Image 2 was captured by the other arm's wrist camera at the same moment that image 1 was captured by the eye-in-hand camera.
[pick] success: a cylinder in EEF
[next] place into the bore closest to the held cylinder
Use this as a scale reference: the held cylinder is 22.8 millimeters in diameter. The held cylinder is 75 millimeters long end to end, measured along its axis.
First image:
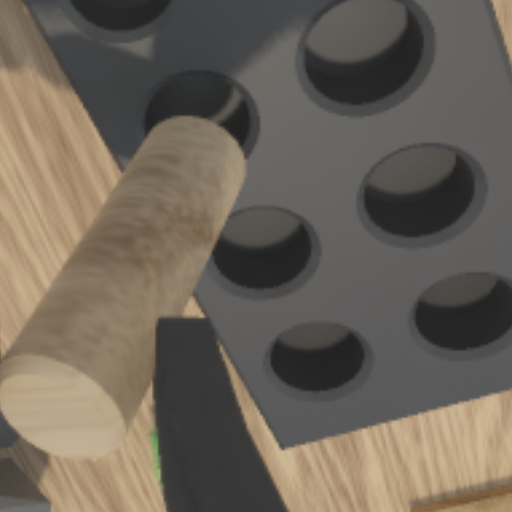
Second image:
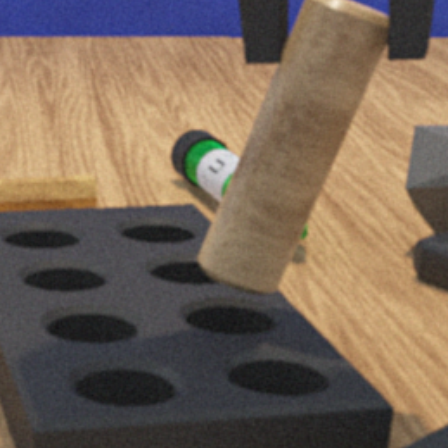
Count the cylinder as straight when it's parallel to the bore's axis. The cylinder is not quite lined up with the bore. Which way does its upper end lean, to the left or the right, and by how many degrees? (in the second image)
To the right, 18.1°

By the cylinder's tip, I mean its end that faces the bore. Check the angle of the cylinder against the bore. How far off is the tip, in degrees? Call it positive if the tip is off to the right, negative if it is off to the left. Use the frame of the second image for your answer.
-18.1°

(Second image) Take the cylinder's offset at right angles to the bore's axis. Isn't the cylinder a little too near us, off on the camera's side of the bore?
No

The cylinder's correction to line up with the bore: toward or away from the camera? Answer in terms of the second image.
Toward

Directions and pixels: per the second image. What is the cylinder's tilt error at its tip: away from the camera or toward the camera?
The tip is off by 3.8° toward the camera.

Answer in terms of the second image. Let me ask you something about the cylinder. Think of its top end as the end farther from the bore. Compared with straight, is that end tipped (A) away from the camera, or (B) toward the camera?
A
